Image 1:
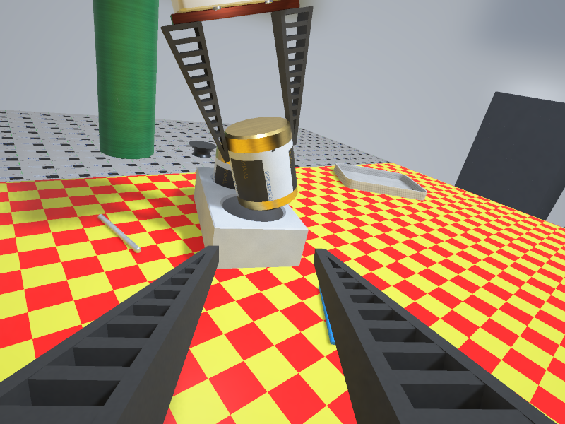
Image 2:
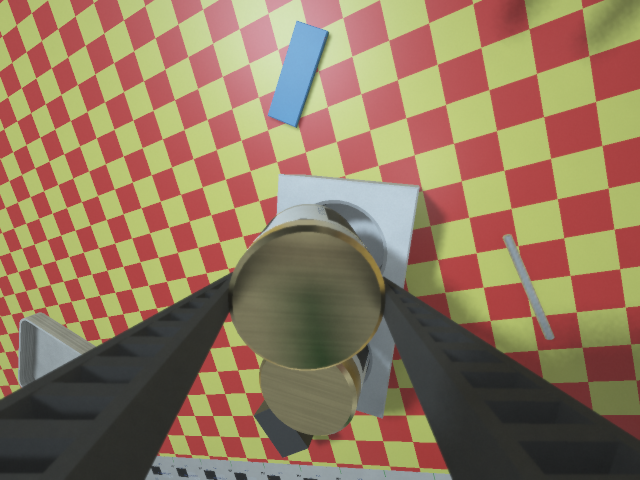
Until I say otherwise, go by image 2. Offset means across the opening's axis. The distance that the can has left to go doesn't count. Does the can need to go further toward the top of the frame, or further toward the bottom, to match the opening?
Further toward the bottom
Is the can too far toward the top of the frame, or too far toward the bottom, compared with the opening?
Too far toward the top
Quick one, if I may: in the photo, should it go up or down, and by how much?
Down, 1.5 mm
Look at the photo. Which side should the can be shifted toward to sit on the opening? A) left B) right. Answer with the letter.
B
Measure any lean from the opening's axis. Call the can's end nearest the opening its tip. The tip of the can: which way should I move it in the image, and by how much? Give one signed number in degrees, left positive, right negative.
-19°
